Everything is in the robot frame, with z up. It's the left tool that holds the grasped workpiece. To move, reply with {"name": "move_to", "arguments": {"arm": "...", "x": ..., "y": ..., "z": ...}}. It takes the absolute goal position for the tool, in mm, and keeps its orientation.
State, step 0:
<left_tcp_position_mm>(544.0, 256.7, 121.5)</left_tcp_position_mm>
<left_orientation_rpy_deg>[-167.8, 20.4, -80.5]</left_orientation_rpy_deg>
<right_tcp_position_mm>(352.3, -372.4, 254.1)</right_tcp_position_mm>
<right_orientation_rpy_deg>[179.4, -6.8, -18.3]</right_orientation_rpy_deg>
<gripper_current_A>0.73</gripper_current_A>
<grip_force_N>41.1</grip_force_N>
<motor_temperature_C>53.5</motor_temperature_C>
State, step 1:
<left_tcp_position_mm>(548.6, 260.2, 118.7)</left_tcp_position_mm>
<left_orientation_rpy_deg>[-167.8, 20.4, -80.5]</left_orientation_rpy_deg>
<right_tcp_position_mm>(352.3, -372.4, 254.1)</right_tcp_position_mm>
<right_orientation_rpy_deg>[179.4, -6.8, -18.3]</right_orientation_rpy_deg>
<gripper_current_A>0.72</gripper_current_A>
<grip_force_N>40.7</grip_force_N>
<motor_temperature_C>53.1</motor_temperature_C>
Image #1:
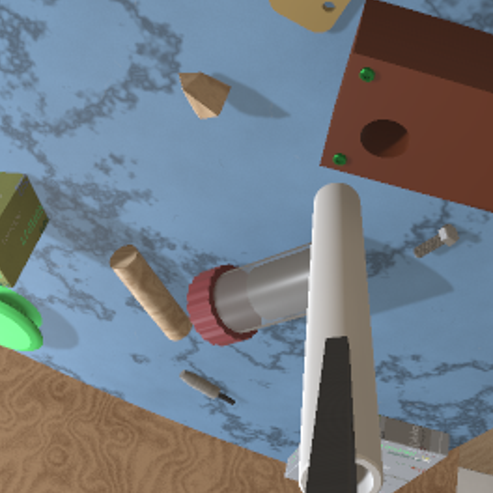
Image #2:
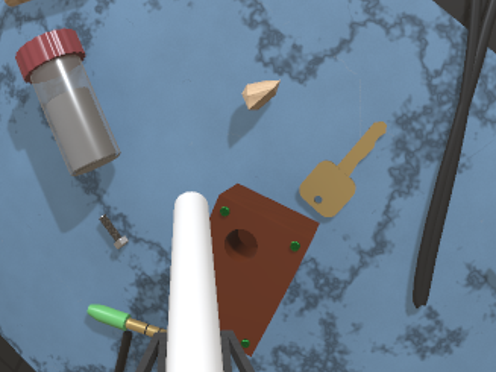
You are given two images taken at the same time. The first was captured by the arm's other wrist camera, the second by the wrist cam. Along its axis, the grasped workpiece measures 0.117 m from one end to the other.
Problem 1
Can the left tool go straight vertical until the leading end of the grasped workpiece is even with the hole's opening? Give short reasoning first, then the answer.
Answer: Now at (548.6, 260.2, 118.7)
Move by (0.0, 0.0, -6.7)
x: 548.6 + 0.0 = 548.6
y: 260.2 + 0.0 = 260.2
z: 118.7 - 6.7 = 112.0
=> {"name": "move_to", "arguments": {"arm": "left", "x": 548.6, "y": 260.2, "z": 112.0}}
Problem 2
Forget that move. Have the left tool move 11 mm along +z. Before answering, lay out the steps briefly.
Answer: Now at (548.6, 260.2, 118.7)
Move by (0.0, 0.0, 11.0)
x: 548.6 + 0.0 = 548.6
y: 260.2 + 0.0 = 260.2
z: 118.7 + 11.0 = 129.7
=> {"name": "move_to", "arguments": {"arm": "left", "x": 548.6, "y": 260.2, "z": 129.7}}
